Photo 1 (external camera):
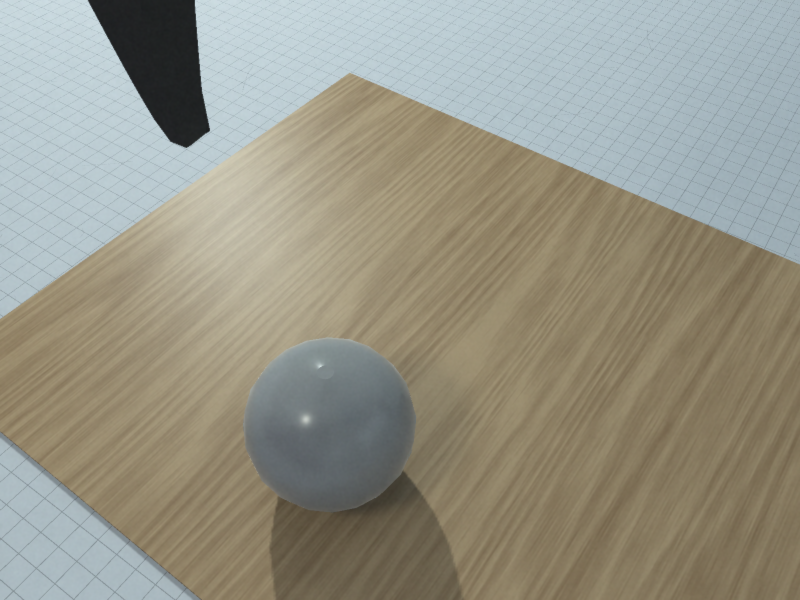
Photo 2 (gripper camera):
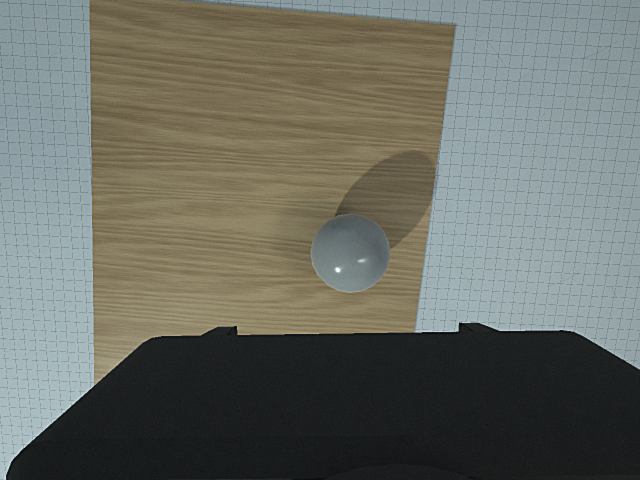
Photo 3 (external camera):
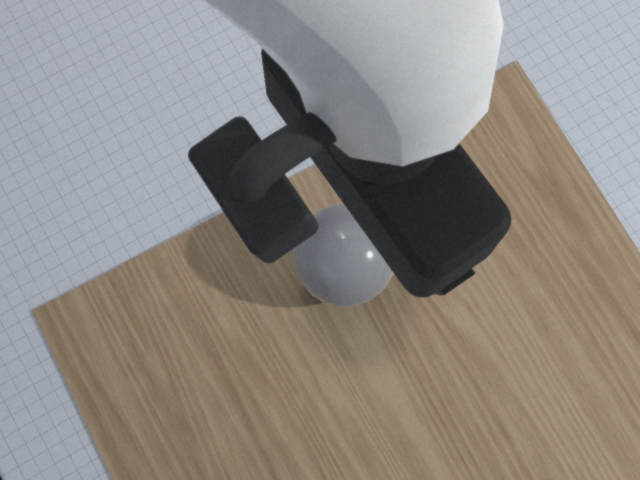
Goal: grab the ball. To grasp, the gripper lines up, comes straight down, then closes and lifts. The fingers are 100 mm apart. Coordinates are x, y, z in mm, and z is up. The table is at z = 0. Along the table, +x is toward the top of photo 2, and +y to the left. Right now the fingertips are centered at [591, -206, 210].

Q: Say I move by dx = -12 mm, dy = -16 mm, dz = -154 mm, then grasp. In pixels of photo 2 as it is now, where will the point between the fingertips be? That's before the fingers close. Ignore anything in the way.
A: [354, 272]

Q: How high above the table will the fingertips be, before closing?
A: 56 mm

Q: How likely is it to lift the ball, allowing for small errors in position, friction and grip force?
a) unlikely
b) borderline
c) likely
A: a

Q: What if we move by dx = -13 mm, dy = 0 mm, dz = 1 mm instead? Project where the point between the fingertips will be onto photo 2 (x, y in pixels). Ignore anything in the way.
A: [347, 356]

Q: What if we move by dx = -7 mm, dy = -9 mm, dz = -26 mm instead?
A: [360, 322]

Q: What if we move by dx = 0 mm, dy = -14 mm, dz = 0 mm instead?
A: [377, 328]

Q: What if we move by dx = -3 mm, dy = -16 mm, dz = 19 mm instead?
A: [390, 353]

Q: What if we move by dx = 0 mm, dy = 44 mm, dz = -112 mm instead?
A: [280, 269]

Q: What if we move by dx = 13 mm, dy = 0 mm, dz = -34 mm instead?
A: [343, 281]

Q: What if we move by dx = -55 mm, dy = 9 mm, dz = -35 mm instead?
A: [325, 395]
